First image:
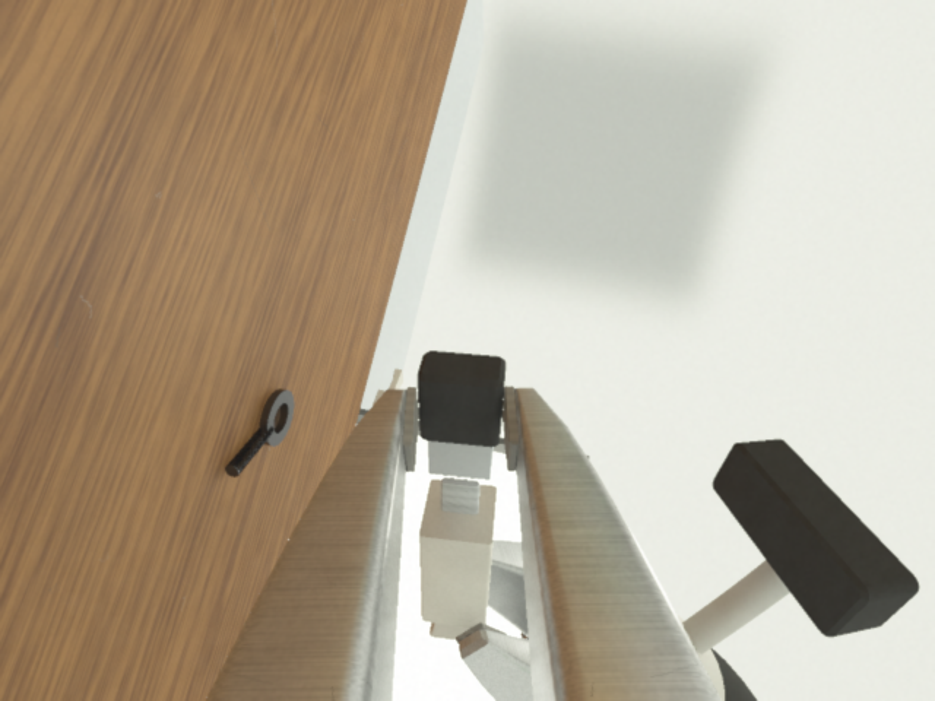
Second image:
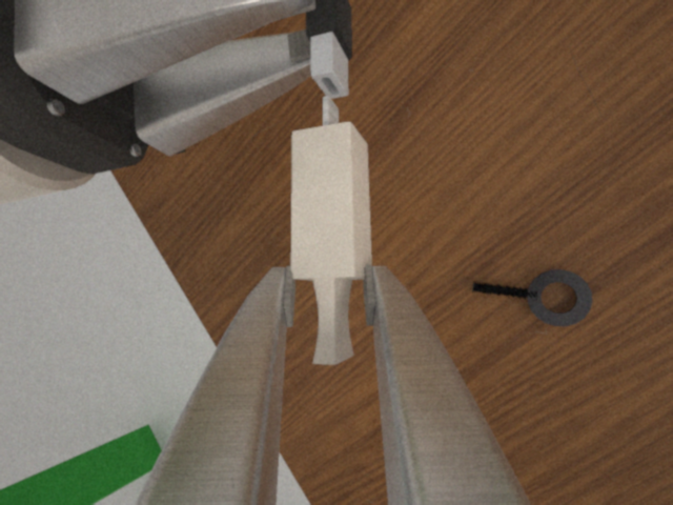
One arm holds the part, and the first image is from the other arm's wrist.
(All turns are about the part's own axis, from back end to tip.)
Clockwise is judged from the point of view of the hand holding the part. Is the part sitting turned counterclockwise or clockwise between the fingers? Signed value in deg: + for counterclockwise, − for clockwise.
21
